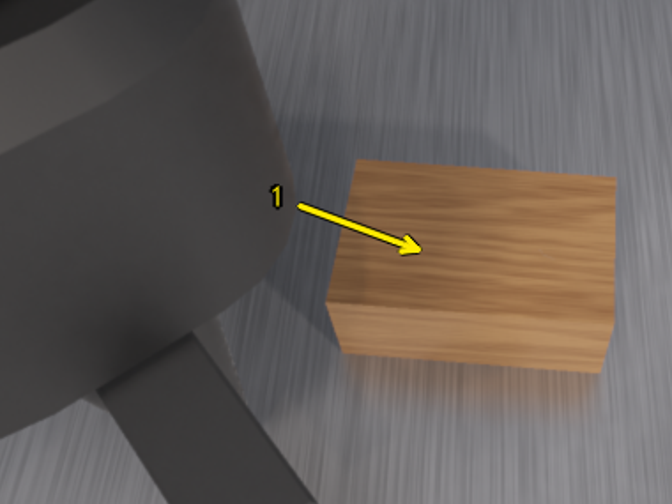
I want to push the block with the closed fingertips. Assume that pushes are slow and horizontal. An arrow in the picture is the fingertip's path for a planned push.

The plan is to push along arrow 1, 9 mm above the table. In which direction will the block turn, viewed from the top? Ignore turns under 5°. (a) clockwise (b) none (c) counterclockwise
b
